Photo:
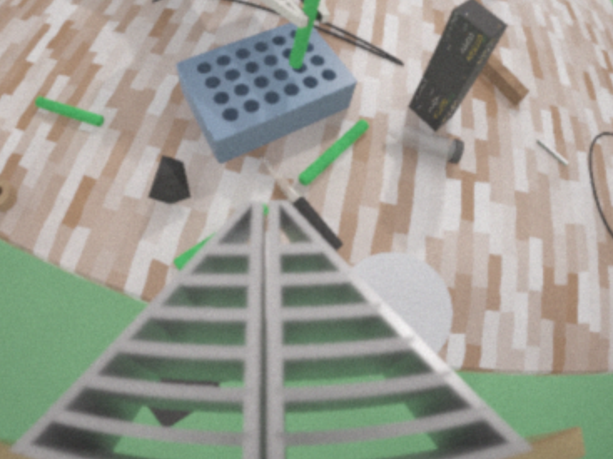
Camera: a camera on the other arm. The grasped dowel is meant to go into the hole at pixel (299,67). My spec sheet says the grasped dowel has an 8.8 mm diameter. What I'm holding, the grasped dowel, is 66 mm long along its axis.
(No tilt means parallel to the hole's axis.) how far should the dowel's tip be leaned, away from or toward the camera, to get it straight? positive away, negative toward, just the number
+4.4°
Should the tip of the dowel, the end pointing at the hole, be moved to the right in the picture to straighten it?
Yes
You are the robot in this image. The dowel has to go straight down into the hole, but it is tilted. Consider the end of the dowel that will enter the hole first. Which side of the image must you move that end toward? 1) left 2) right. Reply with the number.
2
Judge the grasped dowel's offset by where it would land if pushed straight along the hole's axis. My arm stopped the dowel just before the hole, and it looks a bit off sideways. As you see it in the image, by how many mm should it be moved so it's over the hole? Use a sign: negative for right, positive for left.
-3.3 mm
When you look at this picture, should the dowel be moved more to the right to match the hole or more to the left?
right
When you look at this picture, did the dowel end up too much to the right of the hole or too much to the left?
left
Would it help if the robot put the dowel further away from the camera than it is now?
Yes
